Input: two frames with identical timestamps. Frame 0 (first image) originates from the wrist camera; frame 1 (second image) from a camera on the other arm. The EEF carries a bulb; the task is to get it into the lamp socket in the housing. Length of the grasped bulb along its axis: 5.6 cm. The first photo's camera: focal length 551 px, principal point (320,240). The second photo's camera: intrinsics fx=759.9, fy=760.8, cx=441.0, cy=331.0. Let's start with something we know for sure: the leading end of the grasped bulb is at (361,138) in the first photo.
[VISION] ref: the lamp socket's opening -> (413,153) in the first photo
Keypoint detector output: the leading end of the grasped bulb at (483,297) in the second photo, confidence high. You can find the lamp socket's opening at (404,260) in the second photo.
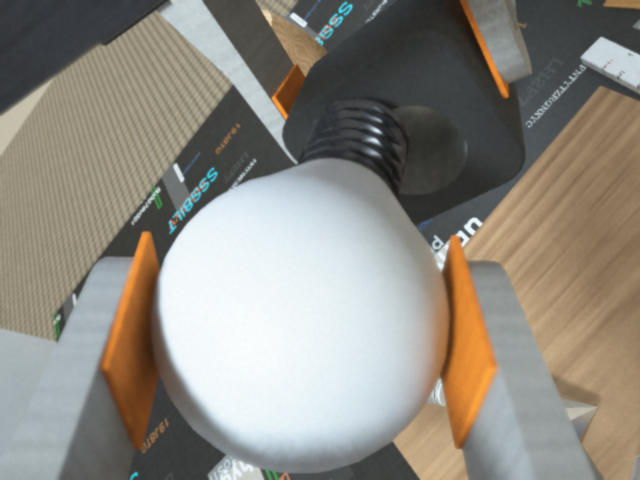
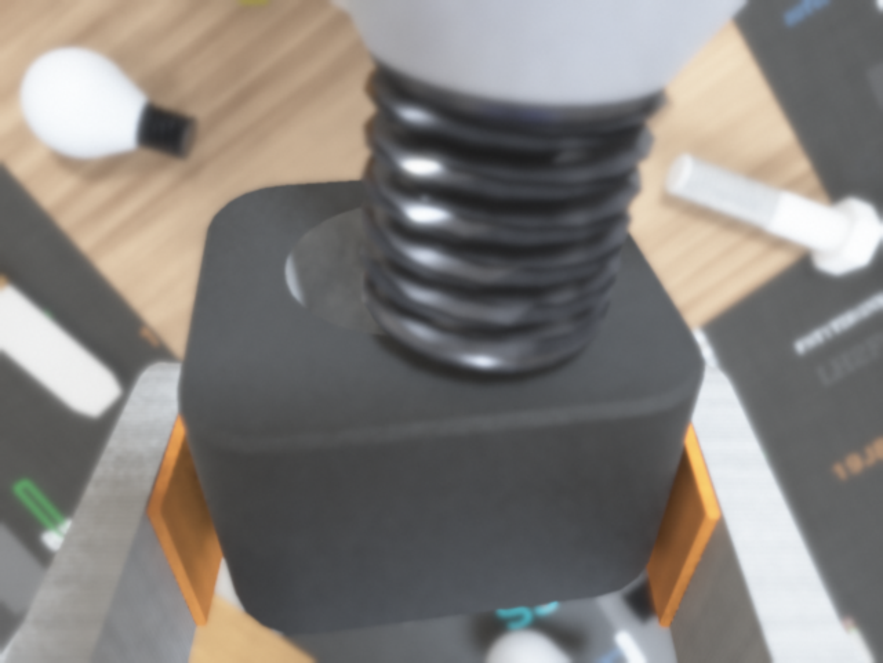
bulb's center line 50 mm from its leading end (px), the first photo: (272,402)
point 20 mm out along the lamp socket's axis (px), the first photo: (403,227)
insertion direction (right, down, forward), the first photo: [0.19, -0.67, 0.72]
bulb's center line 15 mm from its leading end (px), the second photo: (513,79)
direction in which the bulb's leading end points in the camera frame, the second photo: [-0.08, 0.79, 0.61]
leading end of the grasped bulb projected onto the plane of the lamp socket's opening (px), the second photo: (482,321)
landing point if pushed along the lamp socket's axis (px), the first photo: (363,131)

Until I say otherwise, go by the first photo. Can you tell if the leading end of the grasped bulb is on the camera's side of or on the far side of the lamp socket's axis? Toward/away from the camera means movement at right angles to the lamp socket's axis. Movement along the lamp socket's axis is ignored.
camera's side

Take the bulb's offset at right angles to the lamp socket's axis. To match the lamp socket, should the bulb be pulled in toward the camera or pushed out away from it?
Pushed out

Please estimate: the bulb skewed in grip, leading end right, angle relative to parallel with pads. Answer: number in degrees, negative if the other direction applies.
15

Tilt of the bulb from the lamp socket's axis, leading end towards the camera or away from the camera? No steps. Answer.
towards

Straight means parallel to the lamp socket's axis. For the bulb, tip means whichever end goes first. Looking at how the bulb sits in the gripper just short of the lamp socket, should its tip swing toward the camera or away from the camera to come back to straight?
Its tip should swing 4° away from the camera.

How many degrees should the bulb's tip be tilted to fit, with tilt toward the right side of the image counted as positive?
-3°

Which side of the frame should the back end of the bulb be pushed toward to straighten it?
Right

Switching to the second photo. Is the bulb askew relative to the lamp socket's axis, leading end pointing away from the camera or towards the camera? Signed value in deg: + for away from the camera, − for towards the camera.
-1

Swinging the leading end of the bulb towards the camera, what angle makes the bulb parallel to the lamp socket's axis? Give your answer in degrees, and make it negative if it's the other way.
-1
